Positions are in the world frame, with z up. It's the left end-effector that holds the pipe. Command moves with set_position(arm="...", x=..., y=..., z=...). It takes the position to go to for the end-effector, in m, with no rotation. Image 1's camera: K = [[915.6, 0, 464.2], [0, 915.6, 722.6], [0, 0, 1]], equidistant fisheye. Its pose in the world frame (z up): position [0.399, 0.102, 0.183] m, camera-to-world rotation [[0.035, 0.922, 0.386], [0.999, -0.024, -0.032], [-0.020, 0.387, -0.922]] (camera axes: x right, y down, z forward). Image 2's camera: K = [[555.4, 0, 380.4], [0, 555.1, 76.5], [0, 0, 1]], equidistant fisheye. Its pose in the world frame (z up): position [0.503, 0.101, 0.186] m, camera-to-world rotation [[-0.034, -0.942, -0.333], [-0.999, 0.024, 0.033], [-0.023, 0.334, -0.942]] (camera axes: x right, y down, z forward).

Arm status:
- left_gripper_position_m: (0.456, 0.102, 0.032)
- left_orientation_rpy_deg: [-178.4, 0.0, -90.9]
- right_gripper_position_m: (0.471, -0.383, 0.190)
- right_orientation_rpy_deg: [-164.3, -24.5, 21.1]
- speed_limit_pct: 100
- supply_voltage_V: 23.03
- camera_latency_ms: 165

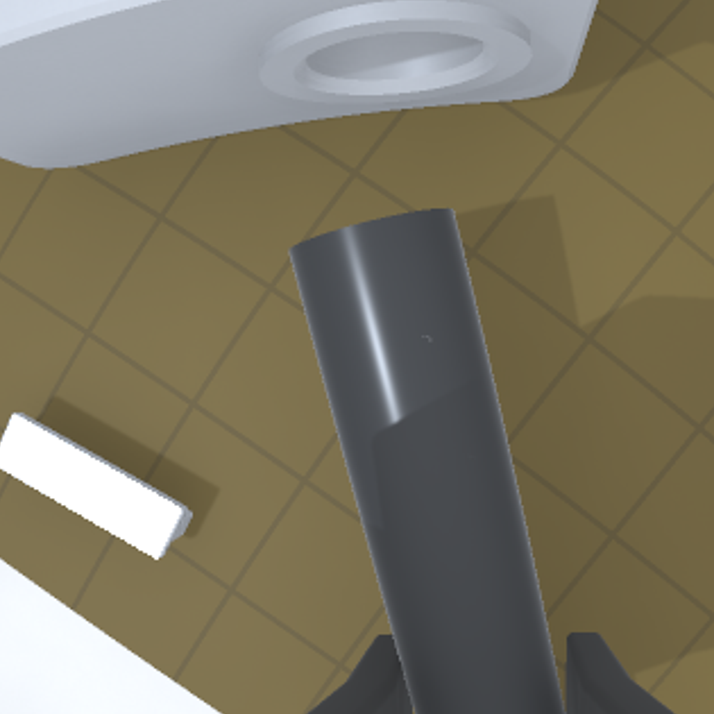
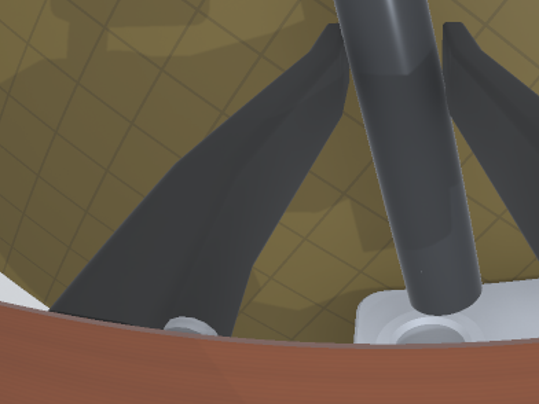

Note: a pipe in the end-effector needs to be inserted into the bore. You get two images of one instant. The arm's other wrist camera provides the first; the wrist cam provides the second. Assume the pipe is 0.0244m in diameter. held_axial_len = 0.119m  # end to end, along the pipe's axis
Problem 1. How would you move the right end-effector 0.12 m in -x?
set_position(arm="right", x=0.351, y=-0.383, z=0.190)

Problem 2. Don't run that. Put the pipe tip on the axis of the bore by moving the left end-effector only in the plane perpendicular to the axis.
set_position(arm="left", x=0.456, y=0.108, z=0.033)
